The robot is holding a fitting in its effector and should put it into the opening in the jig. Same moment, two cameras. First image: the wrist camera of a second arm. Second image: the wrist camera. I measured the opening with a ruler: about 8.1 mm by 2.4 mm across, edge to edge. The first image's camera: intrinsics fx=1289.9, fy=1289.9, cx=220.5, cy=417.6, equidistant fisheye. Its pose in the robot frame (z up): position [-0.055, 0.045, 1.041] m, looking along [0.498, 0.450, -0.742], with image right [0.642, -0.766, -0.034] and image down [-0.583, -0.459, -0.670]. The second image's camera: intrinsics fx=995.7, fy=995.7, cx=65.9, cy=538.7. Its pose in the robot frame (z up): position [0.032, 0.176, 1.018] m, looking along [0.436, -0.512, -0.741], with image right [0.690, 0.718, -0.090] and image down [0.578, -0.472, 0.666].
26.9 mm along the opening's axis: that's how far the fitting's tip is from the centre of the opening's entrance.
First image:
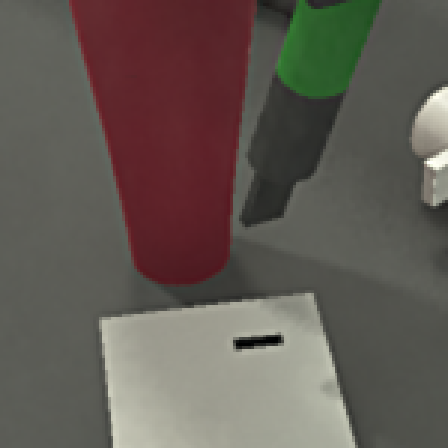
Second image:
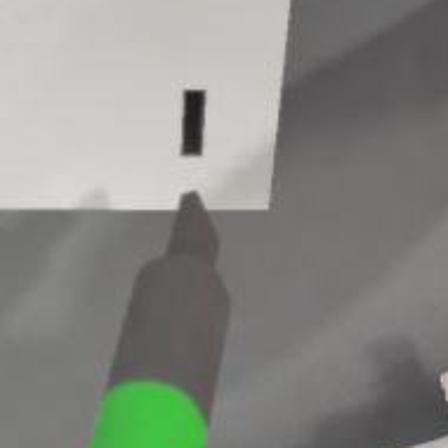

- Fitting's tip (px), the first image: (260,219)
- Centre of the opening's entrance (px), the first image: (258,341)
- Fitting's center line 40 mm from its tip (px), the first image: (330,26)
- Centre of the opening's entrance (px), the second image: (193,123)
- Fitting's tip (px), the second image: (201,216)
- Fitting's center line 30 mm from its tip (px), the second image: (155,415)
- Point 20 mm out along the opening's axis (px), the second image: (193,184)
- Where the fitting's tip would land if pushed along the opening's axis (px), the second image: (199,130)
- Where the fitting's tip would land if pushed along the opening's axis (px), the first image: (262,338)
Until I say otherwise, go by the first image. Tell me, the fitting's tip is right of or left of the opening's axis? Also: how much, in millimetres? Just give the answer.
Right, 0.7 mm
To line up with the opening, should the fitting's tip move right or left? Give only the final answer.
Left
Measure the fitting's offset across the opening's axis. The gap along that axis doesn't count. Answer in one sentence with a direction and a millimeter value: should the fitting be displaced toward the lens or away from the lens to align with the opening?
It should be displaced 1.0 mm toward the lens.
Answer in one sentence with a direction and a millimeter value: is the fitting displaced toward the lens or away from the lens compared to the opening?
It is displaced 1.0 mm away from the lens.
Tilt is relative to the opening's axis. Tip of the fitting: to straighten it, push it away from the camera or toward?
Toward
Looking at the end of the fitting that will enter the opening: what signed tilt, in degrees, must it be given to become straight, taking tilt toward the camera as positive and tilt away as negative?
6°
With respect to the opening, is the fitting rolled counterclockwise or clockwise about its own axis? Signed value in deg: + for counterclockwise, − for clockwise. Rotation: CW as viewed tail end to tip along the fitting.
23
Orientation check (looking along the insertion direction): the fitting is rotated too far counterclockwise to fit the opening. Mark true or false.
True
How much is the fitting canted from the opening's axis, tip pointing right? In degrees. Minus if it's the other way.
-15
